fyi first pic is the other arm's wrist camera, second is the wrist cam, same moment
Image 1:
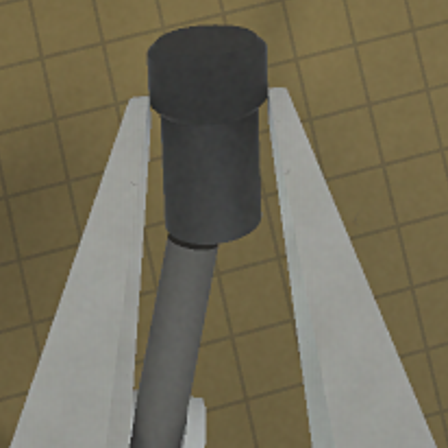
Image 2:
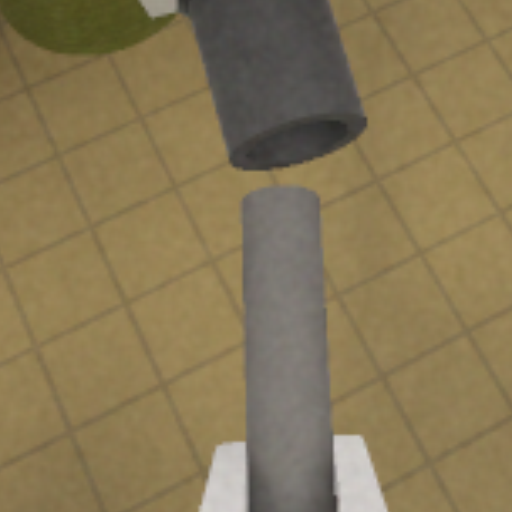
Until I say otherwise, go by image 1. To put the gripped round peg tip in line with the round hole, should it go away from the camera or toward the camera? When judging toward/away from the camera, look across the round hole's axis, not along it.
toward
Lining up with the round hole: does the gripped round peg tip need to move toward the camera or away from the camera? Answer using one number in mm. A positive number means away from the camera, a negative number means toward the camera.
-2.9
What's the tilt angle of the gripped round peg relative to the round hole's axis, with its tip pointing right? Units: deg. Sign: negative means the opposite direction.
+13
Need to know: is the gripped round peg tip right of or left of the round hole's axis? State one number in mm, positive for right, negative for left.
-3.0
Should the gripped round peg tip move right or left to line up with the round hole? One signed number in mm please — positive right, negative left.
+3.0
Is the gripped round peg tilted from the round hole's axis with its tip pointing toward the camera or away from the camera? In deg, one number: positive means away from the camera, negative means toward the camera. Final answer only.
+8
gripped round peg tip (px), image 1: (193, 239)
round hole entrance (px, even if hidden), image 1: (213, 218)
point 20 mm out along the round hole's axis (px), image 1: (218, 348)
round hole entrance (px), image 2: (299, 142)
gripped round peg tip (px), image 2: (280, 201)
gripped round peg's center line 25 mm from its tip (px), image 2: (290, 460)
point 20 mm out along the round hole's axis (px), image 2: (357, 339)
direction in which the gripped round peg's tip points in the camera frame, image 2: [-0.08, -0.86, 0.51]
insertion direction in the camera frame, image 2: [-0.30, -0.89, 0.35]
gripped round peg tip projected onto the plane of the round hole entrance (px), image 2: (268, 159)
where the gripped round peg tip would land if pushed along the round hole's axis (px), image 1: (192, 210)
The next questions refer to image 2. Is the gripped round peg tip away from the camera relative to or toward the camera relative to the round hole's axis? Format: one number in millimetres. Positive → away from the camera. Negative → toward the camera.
+2.6
